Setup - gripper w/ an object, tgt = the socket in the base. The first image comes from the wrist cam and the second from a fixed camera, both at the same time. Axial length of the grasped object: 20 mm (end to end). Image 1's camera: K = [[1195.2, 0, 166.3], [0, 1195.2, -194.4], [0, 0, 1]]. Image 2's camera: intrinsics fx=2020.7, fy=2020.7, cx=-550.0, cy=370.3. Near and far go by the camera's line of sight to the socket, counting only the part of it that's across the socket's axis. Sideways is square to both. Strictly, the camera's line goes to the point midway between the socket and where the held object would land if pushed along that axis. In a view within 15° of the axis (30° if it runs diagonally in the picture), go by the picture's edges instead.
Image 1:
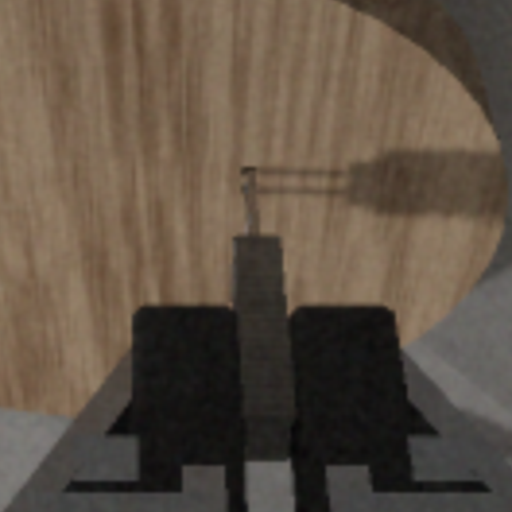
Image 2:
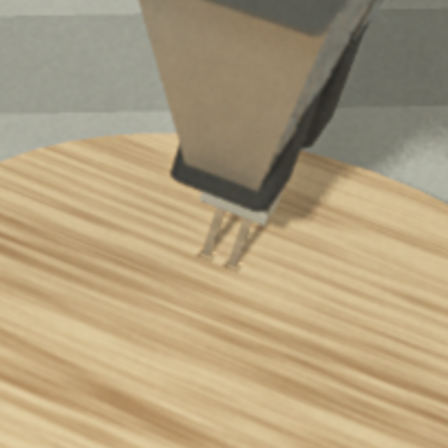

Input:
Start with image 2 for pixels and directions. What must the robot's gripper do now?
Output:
It's lined up and straight, so slide it straight in.
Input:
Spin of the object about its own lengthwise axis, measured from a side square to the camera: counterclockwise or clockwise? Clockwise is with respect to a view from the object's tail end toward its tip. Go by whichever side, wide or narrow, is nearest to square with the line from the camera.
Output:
clockwise
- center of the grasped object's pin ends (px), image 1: (250, 182)
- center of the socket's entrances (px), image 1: (250, 181)
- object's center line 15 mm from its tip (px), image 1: (262, 367)
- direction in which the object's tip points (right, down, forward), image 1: [0.00, -0.62, 0.79]
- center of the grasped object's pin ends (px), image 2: (219, 258)
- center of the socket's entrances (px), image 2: (219, 259)
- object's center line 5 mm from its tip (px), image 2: (233, 216)
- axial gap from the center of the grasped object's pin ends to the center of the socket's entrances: 0.2 mm
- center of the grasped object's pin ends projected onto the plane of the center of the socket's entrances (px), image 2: (219, 259)
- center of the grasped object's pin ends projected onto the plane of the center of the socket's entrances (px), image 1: (250, 180)
